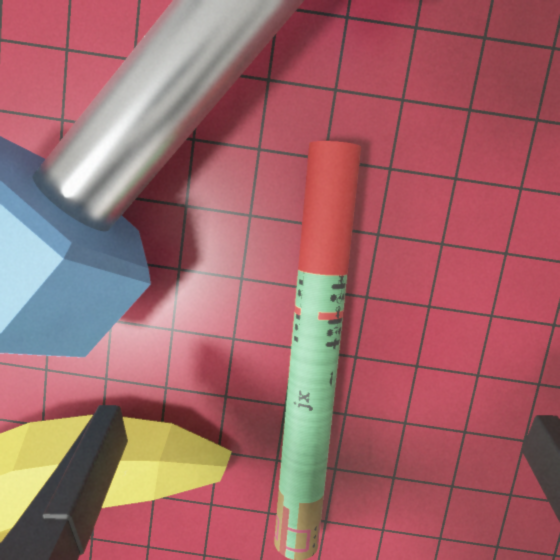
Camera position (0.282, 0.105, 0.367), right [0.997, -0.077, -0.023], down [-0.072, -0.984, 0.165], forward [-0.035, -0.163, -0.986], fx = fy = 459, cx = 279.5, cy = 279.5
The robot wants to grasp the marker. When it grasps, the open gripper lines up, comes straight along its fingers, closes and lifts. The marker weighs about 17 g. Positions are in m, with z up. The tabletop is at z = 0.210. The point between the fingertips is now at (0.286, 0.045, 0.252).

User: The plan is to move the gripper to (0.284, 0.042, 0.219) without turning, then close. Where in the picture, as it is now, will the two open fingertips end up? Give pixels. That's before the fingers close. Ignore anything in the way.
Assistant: (154, 386) and (470, 393)

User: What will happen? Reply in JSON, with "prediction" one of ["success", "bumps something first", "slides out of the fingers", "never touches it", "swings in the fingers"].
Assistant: {"prediction": "success"}
